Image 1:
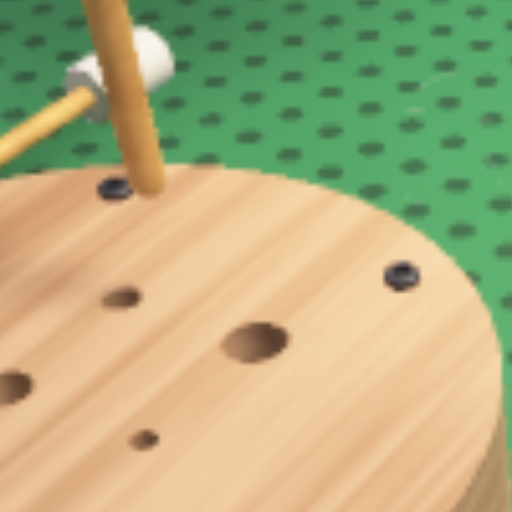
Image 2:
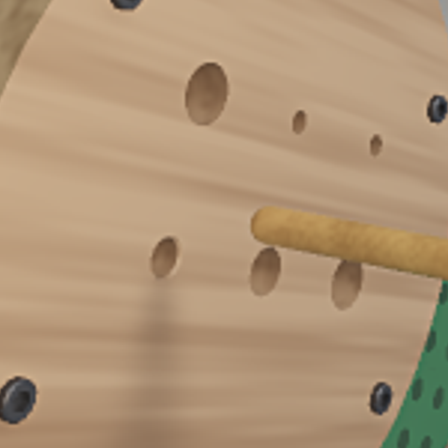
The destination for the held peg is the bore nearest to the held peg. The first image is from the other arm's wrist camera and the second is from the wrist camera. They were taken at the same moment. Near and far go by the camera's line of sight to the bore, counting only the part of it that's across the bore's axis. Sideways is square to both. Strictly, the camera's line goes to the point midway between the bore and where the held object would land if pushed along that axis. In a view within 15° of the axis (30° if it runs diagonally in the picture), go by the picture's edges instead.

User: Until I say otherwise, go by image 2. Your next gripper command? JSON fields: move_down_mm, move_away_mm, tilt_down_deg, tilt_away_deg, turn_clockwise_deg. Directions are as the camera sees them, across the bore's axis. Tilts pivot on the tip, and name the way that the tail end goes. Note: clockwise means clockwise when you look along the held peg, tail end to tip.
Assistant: {"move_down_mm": 6.3, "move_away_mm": 3.3, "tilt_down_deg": 0, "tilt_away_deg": 0, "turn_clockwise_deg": 0}
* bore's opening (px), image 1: [120, 297]
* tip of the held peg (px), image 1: [150, 195]
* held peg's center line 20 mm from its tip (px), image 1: [112, 38]
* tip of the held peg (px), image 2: [254, 222]
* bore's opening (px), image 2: [166, 258]
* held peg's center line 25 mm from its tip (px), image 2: [429, 255]
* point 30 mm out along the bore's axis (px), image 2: [360, 300]
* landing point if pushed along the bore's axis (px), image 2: [163, 204]
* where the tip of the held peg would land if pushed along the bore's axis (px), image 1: [175, 298]
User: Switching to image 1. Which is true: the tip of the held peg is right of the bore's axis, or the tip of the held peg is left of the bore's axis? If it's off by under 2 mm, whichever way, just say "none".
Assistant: right
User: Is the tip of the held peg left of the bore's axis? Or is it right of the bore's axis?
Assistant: right
